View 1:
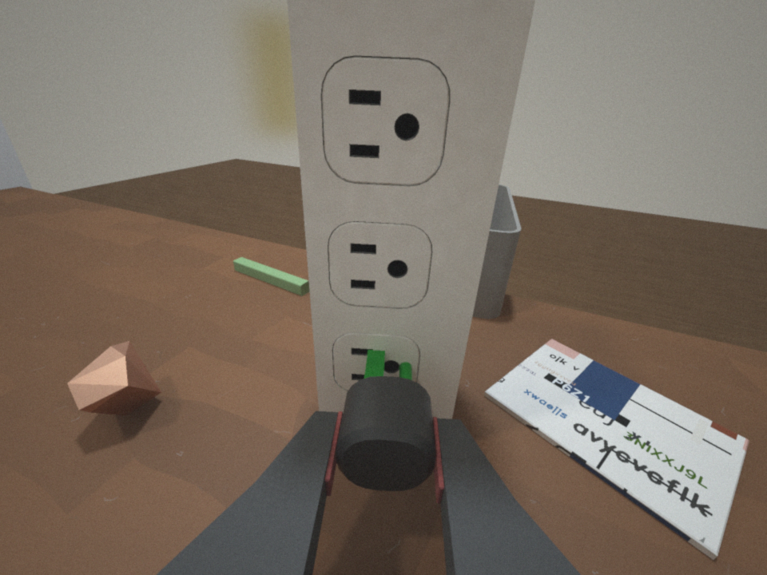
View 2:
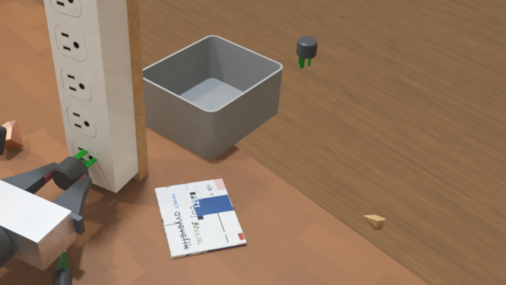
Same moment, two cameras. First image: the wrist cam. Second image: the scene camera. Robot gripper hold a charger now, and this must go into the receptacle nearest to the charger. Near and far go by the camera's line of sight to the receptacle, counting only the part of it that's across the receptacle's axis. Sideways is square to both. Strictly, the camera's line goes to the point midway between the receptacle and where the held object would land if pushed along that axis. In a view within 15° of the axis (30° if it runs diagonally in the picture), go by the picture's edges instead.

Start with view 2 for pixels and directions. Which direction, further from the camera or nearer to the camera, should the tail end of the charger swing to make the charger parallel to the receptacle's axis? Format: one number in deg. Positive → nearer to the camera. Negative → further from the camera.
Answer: 0
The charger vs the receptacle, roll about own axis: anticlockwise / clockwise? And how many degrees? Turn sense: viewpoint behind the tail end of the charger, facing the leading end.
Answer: 1° anticlockwise
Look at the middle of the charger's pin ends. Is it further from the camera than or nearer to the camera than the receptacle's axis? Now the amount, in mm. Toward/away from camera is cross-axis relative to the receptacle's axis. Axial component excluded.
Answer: 4 mm nearer
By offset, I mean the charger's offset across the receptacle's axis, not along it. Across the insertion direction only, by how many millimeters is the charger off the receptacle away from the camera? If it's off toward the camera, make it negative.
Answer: -4 mm
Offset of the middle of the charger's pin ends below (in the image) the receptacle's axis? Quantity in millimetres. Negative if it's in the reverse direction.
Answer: 3
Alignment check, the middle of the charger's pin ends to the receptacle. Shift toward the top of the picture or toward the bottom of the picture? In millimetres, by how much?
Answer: 3 mm up
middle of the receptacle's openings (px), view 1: [375, 365]
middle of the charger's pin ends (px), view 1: [389, 365]
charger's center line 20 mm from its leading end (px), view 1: [387, 407]
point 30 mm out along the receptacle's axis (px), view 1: [368, 434]
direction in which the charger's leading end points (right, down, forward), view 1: [0.05, -0.49, 0.87]
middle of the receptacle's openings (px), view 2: [86, 156]
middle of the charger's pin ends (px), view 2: [90, 157]
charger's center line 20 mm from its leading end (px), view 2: [77, 168]
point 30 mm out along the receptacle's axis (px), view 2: [65, 173]
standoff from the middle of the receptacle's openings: 0 mm
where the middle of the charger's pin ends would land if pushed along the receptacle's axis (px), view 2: [90, 157]
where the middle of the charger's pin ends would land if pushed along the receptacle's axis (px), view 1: [389, 364]
